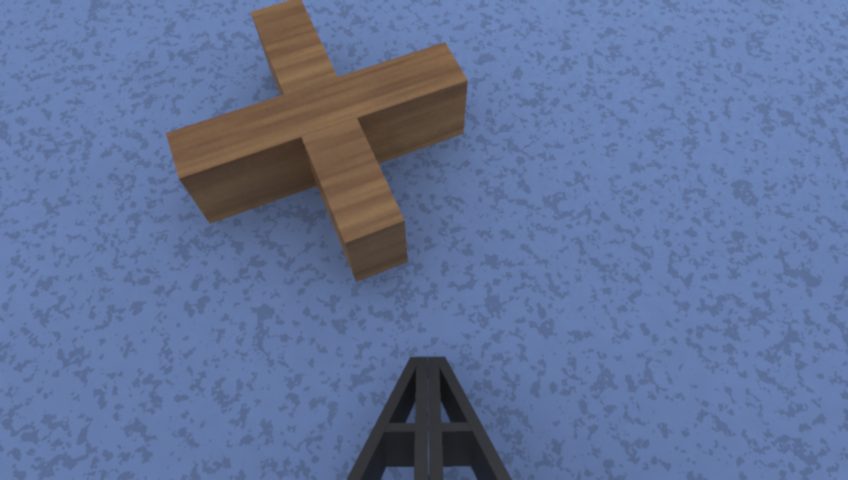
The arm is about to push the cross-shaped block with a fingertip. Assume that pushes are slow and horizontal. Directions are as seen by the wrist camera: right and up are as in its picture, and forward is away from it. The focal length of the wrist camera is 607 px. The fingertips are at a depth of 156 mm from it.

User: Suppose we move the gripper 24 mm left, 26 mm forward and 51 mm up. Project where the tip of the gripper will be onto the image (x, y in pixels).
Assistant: (346, 183)

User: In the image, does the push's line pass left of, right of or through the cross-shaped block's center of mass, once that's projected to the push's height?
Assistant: Through it

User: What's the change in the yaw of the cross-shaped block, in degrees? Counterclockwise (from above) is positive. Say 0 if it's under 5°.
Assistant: 0
